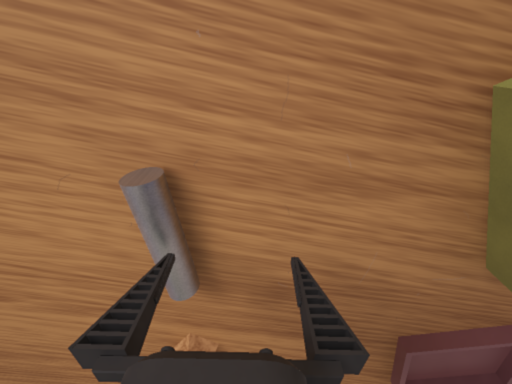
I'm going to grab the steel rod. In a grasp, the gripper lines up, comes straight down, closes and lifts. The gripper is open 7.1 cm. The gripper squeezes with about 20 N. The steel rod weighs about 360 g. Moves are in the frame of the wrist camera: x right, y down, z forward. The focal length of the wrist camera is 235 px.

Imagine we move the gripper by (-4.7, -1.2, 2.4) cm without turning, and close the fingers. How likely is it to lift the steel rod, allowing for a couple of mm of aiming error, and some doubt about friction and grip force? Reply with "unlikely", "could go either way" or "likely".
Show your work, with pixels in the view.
Open fingertips: (120, 230) and (220, 233)
Their height above the table: 0.3 cm
Way in: clear.
The fingers overlap it by 2.1 cm from their tips.
Width at the pads: 2.4 cm
Once gripped, the pads press on it about 5° from head-on.
Weight: about 360 g
Center of mass: (166, 240), 0.0 cm horizontally from the middle of where it's gripped
The pads can hold that.
Answer: likely
